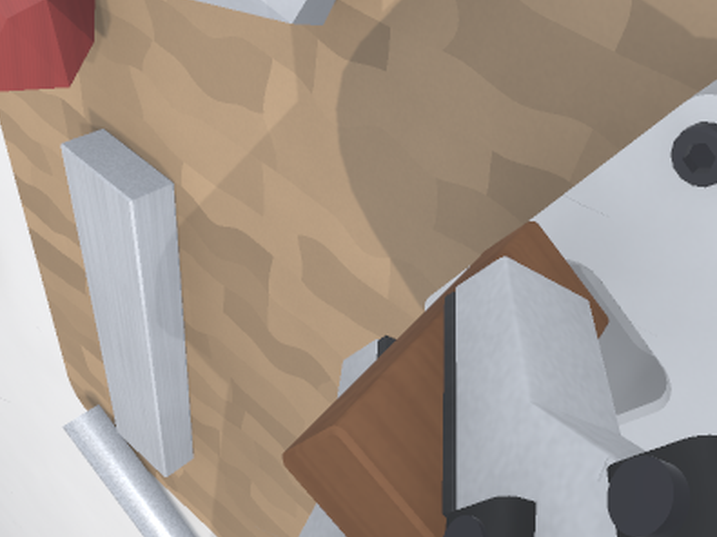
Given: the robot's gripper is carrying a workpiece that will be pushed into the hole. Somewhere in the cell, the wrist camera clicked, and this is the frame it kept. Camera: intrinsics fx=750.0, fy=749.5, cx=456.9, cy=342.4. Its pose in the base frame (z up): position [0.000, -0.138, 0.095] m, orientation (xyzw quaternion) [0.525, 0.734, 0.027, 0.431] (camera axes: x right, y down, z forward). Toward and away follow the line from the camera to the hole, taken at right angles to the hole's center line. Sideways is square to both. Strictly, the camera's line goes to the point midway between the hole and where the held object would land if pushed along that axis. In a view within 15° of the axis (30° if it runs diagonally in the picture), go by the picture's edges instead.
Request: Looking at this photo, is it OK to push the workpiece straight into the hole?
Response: No. Tilt the workpiece's back end 7 deg up in the image and 8 deg away from the camera, pivoting on its tip. Roll it 3 deg counterclockwise, as seen from its back end. Shift the workpiece 9.0 mm down in the image and 10.1 mm away from the camera. Then guide it straight in.
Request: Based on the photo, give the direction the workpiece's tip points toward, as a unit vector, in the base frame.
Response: [0.07, -0.18, -0.98]
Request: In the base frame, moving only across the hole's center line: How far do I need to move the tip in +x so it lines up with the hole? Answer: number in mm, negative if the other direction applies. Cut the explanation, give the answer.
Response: 13.1
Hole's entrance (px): (584, 347)
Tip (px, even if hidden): (546, 286)
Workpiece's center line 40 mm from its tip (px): (367, 512)
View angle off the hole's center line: 44 deg
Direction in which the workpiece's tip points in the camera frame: [0.45, -0.51, 0.73]
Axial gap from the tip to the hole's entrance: 7.9 mm
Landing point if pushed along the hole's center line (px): (579, 258)
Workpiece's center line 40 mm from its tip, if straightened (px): (301, 491)
